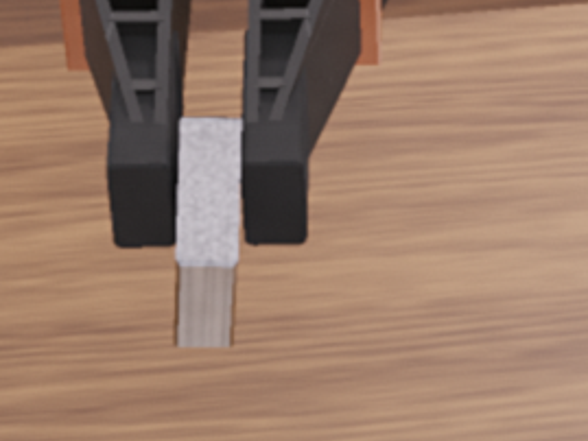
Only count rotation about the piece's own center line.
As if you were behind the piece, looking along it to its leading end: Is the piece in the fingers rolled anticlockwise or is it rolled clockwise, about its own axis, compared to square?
anticlockwise
